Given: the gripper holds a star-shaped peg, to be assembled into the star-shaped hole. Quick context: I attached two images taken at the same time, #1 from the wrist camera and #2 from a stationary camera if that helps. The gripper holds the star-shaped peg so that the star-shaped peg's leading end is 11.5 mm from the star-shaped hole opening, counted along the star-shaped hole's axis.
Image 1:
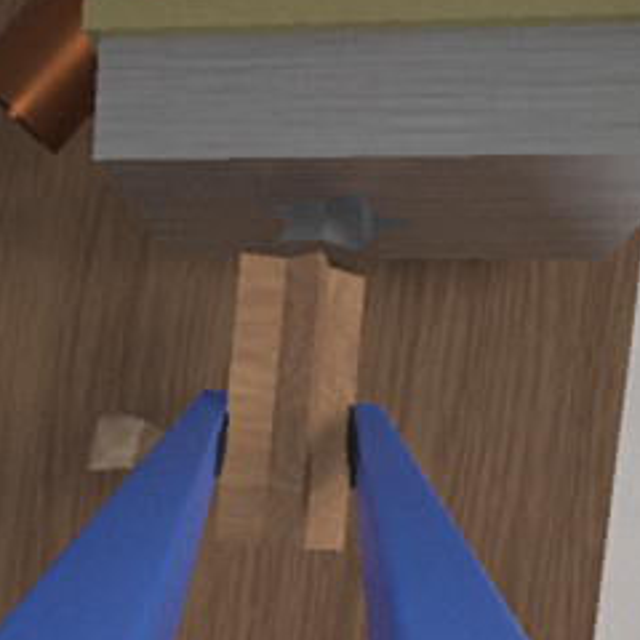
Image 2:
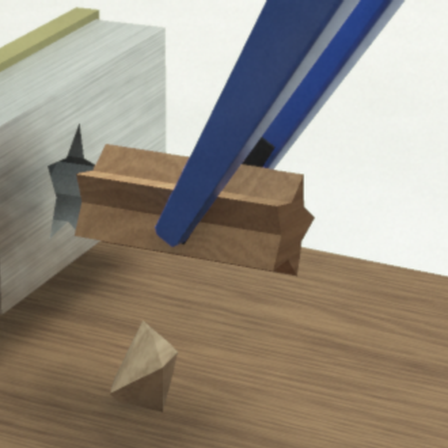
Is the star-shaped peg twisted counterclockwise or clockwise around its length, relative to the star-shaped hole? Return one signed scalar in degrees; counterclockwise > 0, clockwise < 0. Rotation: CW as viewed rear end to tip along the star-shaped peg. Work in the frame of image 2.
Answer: -6
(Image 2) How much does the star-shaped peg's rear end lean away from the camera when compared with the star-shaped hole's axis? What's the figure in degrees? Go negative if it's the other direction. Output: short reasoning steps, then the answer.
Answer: If it were straight, the star-shaped peg would be seen about 65° from end-on
It's seen about 63° from end-on
Its rear end leans 65 - 63 = 2° towards the camera, so its tip points away from the camera
=> -2
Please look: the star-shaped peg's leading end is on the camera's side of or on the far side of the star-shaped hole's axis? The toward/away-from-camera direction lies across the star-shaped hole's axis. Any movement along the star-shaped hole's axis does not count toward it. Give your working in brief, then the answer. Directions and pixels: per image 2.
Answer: Image 2: tip at (96, 196), star-shaped hole at (72, 186)
Image 1: tip at (297, 272), star-shaped hole at (335, 223)
Let g be the gap along the axis, d the offset away from image 2's camera, and s the offset downward in image 2
s ≈ 1.8 mm
In image 2 it looks 7.0 mm out along the axis: 0.9 g + 0.43 d = 7.0
In image 1 it looks -8.1 mm across the axis (right is positive): 0.94 d - 0.33 s = -8.1
Solving: g = 11.6 mm, d = -8.0 mm
=> camera's side
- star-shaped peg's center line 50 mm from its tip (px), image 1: (278, 497)
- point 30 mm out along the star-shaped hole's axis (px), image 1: (331, 356)
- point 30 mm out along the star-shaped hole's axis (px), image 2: (168, 200)
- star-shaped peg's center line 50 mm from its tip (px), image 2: (258, 223)
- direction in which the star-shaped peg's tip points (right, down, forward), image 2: [-0.89, -0.19, 0.42]
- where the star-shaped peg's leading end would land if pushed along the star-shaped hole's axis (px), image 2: (59, 191)
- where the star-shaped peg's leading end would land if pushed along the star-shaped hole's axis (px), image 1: (299, 221)
